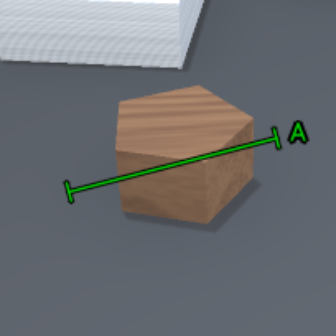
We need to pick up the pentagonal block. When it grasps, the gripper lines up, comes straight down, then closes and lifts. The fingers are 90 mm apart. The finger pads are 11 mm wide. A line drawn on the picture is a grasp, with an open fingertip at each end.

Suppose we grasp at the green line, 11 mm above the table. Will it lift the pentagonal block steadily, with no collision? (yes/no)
yes
